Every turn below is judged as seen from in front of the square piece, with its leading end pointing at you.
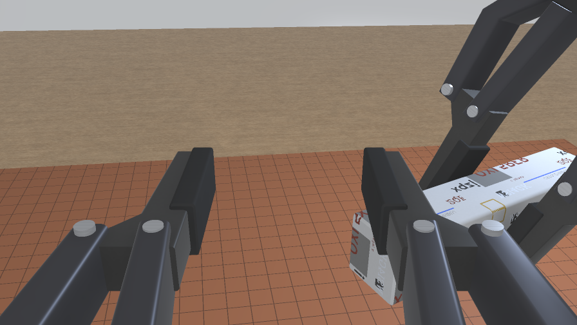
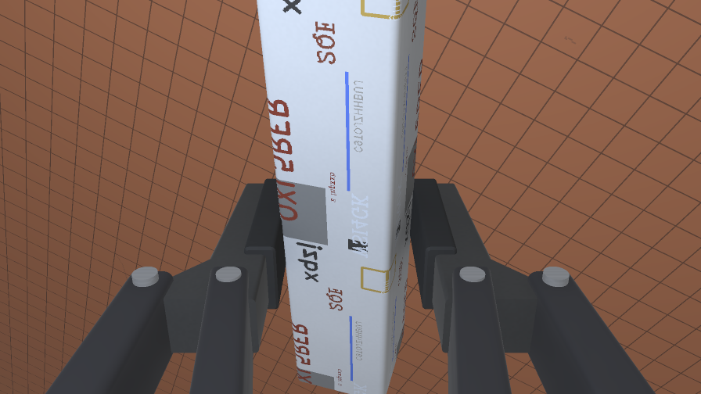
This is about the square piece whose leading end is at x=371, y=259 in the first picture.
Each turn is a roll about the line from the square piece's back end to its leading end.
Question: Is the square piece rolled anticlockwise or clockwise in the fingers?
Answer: anticlockwise

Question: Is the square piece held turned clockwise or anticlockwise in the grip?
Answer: anticlockwise
